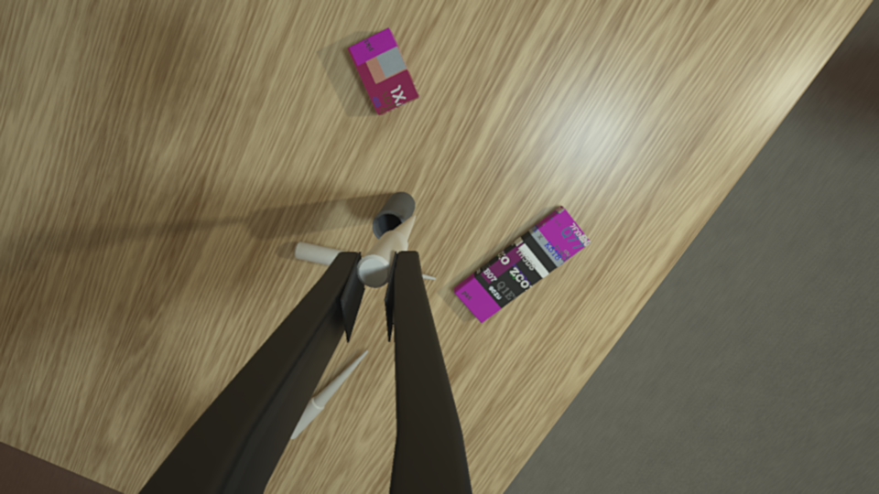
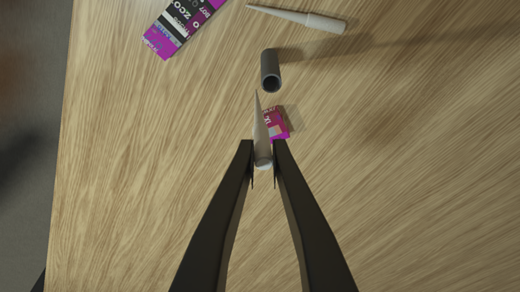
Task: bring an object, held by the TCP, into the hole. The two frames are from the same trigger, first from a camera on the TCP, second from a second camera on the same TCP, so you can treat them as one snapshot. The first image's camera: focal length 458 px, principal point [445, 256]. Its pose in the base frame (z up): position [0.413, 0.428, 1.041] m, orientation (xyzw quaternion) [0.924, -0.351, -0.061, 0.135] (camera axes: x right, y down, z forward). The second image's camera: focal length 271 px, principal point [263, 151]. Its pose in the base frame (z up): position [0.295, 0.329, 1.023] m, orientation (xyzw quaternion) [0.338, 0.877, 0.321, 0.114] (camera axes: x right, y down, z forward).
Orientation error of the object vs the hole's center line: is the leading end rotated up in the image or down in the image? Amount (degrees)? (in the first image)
Down, 1°

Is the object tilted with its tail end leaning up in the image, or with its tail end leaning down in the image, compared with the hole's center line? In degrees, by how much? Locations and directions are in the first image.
Up, 1°

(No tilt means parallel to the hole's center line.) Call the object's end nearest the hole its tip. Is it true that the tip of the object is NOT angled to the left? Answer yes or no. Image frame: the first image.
yes

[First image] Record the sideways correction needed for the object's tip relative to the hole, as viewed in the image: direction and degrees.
Left, 3°

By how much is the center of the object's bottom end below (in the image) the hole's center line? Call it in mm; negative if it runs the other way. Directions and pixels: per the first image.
-5.6

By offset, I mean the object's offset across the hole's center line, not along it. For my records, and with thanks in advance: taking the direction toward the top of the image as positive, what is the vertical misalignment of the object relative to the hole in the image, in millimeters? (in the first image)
+5.6 mm

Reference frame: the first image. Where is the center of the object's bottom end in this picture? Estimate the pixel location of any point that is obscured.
[414, 216]

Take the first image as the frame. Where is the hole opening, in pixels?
[389, 227]

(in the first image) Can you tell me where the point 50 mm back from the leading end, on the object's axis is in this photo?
[396, 241]

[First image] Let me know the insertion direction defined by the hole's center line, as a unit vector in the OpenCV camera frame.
[0.02, -0.29, 0.96]

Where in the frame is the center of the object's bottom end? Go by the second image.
[255, 90]

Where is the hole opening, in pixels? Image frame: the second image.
[271, 83]

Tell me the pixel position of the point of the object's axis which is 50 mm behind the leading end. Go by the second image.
[259, 124]

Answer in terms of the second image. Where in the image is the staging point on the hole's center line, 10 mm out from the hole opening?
[271, 89]

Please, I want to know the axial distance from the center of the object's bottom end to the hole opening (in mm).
0.2 mm

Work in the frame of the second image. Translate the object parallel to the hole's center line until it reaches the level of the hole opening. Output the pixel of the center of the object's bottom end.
[255, 90]

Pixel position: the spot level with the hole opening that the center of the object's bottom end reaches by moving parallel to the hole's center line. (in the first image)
[414, 216]

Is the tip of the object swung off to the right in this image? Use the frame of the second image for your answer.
No.

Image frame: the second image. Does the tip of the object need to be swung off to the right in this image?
Yes.
